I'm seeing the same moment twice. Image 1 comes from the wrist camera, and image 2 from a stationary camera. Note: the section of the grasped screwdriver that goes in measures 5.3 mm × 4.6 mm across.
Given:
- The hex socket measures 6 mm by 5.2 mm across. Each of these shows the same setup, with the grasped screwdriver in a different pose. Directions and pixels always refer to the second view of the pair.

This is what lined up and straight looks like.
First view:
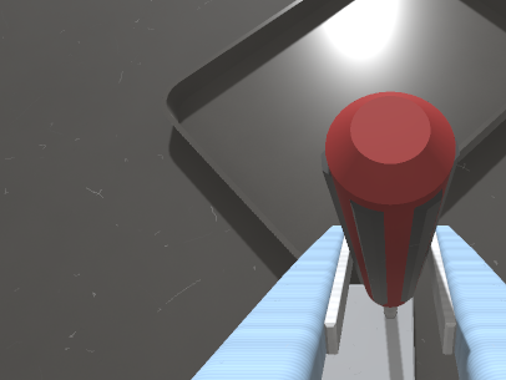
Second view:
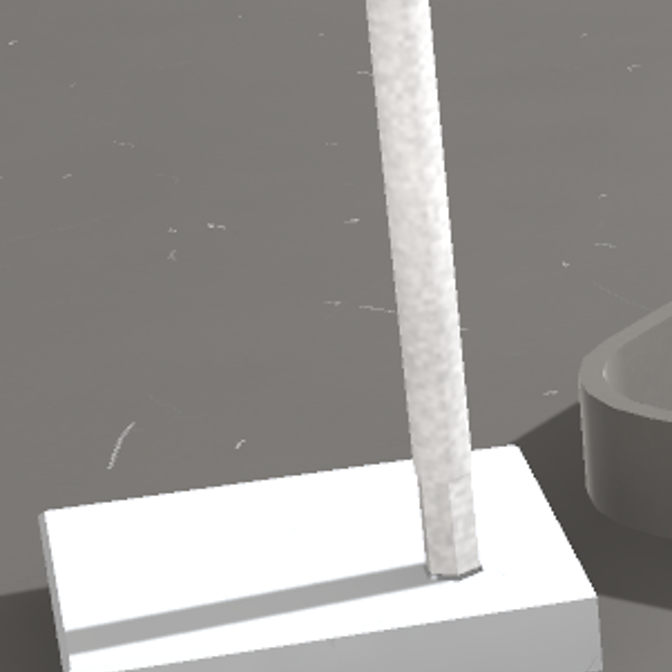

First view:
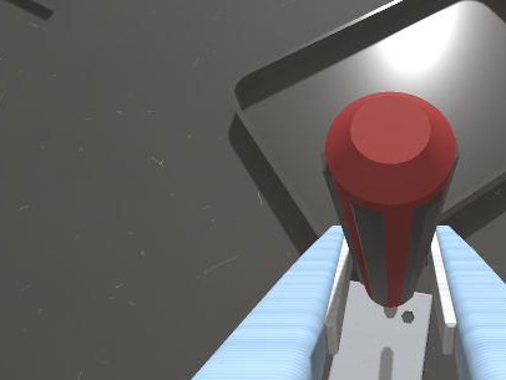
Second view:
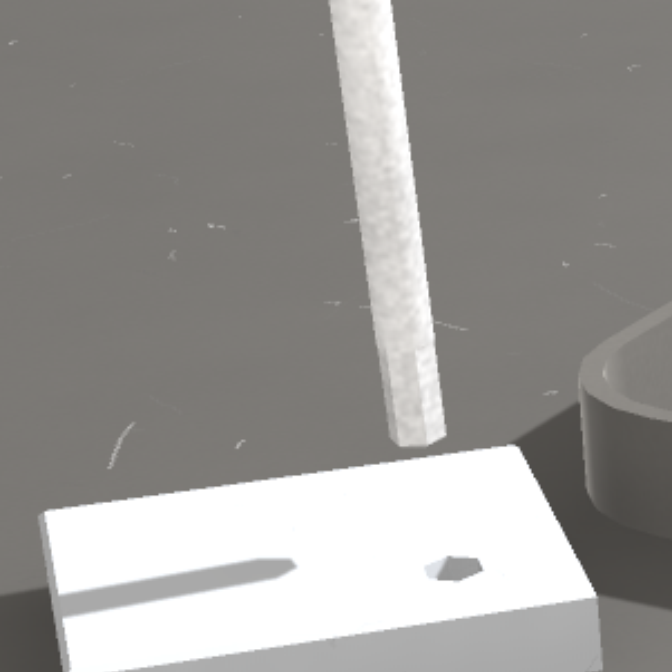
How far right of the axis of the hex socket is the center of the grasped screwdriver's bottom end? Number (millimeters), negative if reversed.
-2.0

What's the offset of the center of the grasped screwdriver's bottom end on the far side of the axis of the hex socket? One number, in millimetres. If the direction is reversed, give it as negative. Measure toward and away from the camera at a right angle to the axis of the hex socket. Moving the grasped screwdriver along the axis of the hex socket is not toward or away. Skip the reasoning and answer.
+7.5

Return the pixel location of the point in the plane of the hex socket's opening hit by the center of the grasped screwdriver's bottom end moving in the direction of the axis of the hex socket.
(428, 538)

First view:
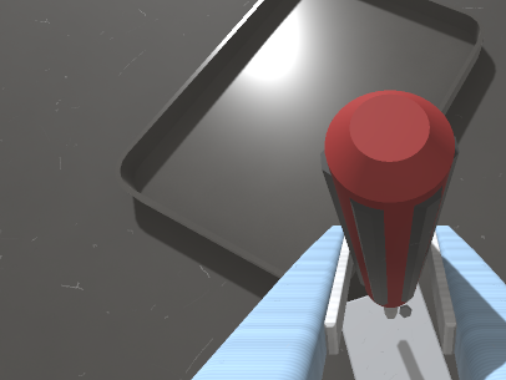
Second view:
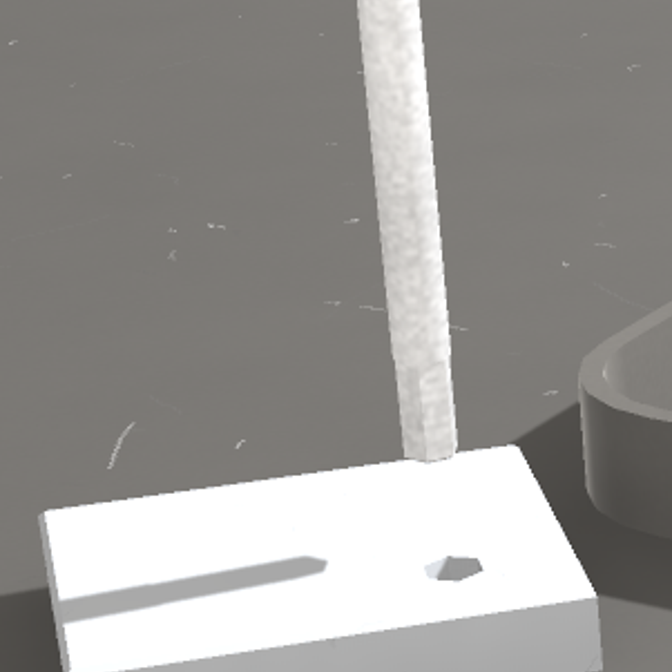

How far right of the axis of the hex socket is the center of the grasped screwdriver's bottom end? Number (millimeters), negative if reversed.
-1.0

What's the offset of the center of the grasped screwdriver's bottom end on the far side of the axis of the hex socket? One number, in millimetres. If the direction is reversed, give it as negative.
+6.7

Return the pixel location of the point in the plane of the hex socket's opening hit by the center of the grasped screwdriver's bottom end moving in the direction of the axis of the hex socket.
(440, 541)

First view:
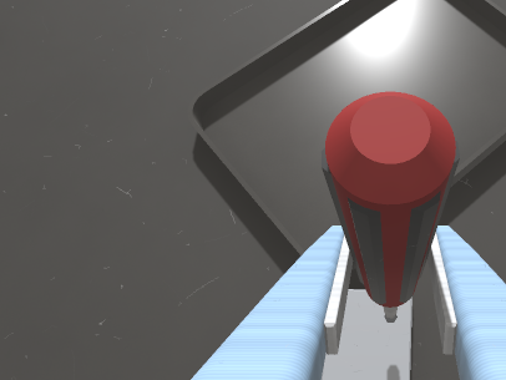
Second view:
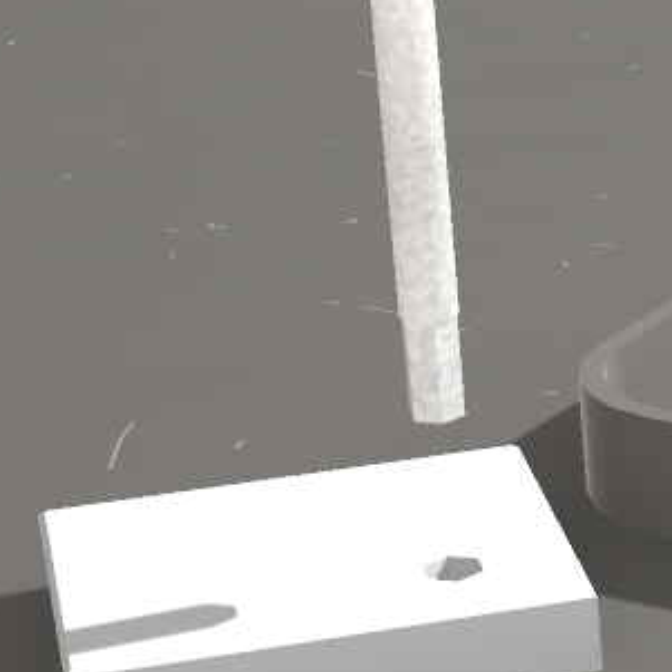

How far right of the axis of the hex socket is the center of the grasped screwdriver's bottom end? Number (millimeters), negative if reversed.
0.0

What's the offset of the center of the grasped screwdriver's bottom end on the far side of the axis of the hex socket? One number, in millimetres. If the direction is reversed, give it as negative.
+0.1

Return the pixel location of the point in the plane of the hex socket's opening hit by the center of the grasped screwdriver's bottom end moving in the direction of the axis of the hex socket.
(452, 568)

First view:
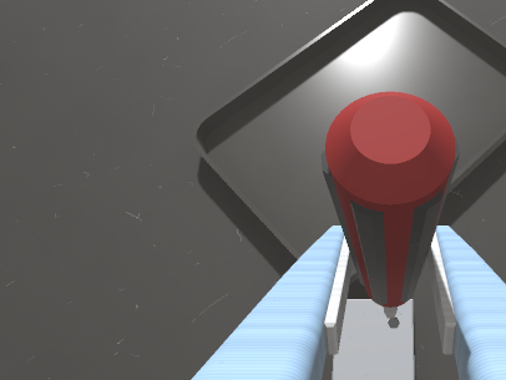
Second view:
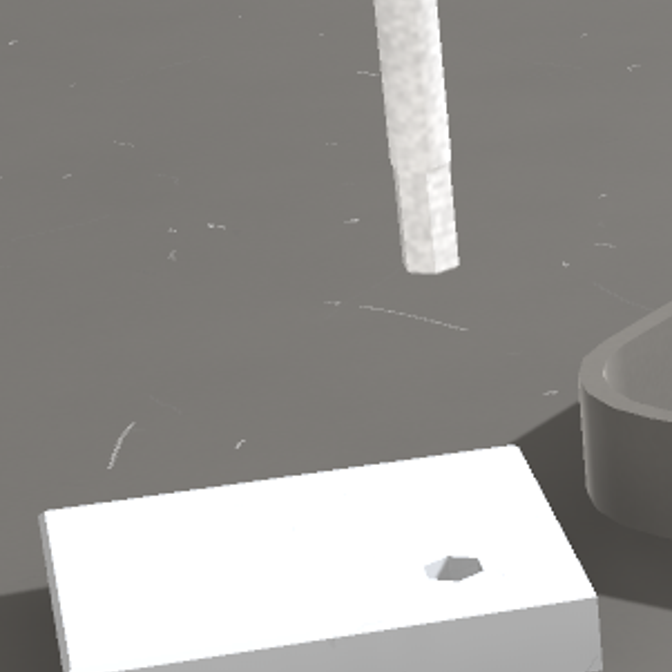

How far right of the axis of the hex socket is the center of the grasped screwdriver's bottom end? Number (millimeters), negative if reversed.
+0.7

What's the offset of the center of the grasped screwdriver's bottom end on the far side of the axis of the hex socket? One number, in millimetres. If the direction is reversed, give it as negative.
+1.7

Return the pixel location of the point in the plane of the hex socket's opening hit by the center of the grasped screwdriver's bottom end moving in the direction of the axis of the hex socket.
(459, 560)
